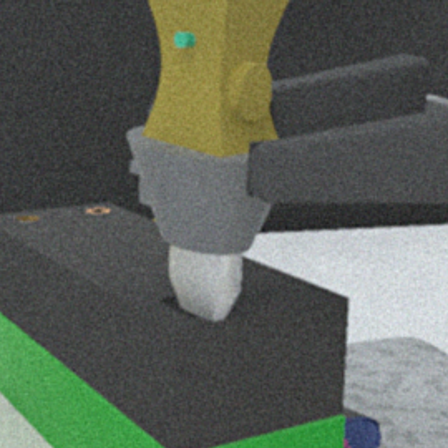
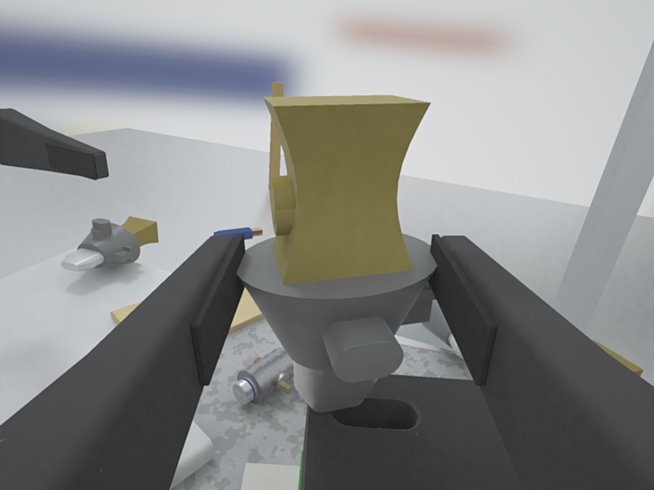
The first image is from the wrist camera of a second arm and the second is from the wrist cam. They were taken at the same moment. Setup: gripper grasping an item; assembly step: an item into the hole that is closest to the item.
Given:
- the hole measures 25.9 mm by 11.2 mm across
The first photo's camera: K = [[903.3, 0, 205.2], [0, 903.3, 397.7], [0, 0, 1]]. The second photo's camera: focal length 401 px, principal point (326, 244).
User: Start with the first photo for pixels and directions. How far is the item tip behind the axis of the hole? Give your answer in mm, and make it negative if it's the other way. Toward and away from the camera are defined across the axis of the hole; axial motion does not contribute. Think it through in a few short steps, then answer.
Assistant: The first photo: tip at (202, 311), hole at (189, 303)
The second photo: tip at (336, 400), hole at (374, 410)
Let g be the gap along the axis, d the offset away from the first photo's camera, and s the offset to the right in the first photo
s ≈ 4.0 mm
In the first photo it looks -2.3 mm out along the axis: 0.96 g + 0.29 d = -2.3
In the second photo it looks -11.3 mm across the axis (right is positive): 0.97 d - 0.25 s = -11.3
Solving: g = 0.8 mm, d = -10.6 mm
Answer: -10.6
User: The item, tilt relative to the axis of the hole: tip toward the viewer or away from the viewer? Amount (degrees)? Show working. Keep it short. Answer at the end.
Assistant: If it were straight, the item would be seen about 73° from end-on
It's seen about 68° from end-on
Its upper end leans 73 - 68 = 5° toward the viewer, so its tip points away from the viewer
Answer: 5° away
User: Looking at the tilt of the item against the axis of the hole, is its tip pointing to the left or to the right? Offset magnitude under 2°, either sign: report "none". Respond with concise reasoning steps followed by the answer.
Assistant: Tip at (202, 311)
50 mm back along its center line: (210, 132)
If it were straight, that would be at (201, 130)
The difference has a component of 8.7 px to the right
At about 3.8 px/mm, that's 8.7 / 3.8 = 2.3 mm
Its upper end leans asin(2.3 / 50) = 3° that way, so its tip points to the left
Answer: Left
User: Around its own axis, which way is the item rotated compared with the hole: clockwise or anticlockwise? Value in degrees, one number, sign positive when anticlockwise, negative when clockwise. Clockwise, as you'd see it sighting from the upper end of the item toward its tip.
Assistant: 13
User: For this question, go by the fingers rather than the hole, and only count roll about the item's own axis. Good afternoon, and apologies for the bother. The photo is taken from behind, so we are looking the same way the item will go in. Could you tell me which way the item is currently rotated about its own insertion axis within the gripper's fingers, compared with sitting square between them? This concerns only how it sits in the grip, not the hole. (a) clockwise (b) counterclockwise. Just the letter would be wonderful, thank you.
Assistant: b
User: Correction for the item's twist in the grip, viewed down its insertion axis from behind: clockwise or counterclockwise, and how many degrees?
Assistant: Clockwise 13°
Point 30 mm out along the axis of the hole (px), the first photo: (187, 202)
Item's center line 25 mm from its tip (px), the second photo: (337, 332)
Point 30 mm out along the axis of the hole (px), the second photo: (390, 326)
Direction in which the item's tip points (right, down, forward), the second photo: [0.00, 0.91, 0.41]
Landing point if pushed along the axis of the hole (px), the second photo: (336, 403)
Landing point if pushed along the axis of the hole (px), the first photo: (202, 314)
